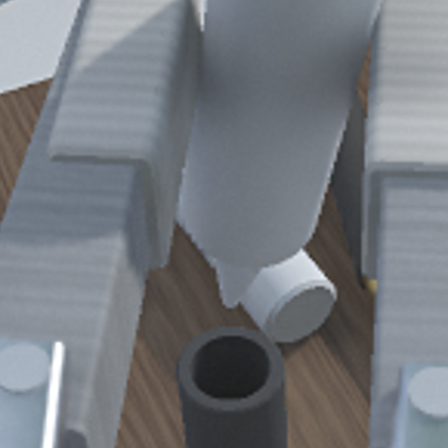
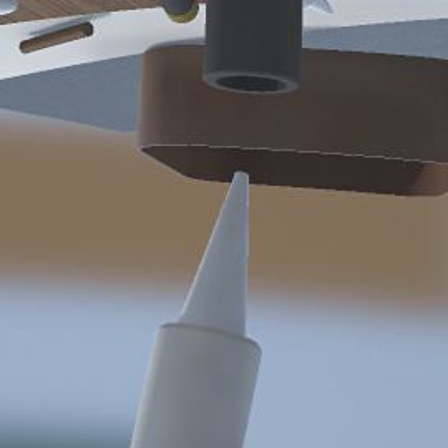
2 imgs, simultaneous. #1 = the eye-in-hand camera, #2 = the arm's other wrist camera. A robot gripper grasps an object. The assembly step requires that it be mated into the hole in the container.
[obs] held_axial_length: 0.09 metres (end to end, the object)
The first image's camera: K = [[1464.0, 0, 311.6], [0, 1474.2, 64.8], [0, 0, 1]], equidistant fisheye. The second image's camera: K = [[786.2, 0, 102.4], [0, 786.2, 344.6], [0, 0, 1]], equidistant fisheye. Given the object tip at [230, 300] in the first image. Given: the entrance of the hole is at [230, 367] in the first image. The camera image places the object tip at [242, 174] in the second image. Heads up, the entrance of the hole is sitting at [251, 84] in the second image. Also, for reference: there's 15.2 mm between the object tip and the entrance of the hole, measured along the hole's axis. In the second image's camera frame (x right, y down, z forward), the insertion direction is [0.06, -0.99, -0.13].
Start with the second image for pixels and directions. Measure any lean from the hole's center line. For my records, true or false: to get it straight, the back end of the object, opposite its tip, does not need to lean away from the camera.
False

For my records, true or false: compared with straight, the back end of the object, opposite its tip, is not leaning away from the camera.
True

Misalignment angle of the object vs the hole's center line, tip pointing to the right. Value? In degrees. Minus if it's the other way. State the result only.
7

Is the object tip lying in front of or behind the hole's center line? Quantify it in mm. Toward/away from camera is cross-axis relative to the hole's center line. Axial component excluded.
0 mm
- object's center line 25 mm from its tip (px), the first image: [247, 218]
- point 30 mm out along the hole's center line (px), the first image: [219, 233]
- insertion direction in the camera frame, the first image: [0.01, 0.74, 0.67]
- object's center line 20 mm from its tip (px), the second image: [219, 290]
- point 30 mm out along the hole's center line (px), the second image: [241, 264]
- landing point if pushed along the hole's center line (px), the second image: [246, 84]
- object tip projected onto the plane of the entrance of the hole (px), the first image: [235, 364]

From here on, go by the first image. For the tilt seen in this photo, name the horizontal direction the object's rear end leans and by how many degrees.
Right, 7°
